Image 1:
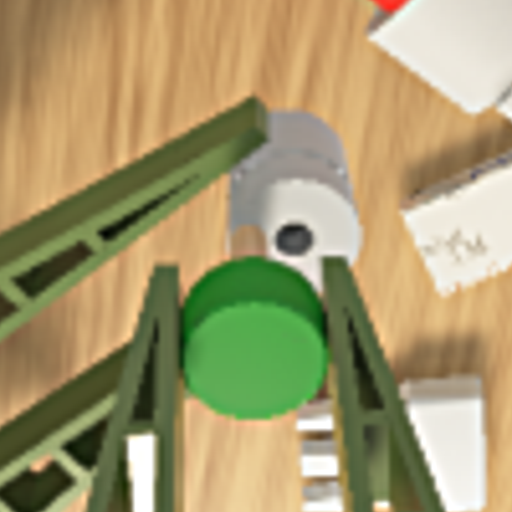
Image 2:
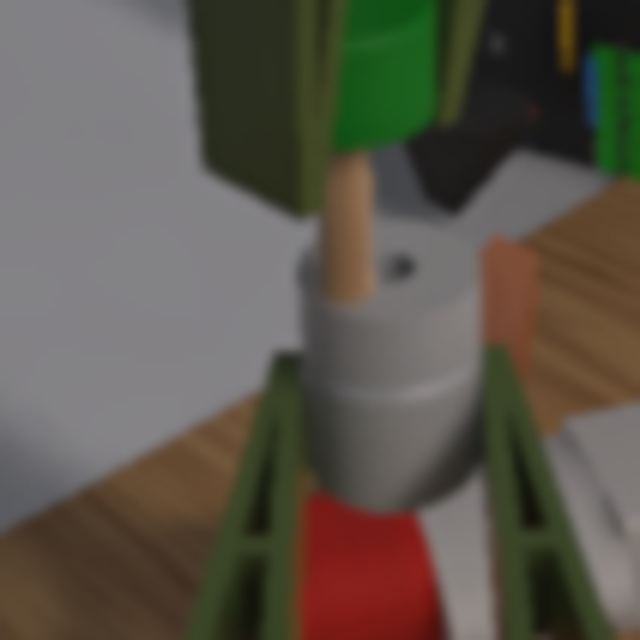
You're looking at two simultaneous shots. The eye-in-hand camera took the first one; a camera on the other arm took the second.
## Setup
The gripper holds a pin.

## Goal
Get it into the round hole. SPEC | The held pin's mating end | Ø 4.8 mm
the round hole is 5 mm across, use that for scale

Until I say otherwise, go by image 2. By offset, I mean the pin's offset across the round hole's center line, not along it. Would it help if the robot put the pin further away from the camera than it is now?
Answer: Yes
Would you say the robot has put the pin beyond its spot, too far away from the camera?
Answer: No
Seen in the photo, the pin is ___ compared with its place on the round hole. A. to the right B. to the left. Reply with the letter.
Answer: B
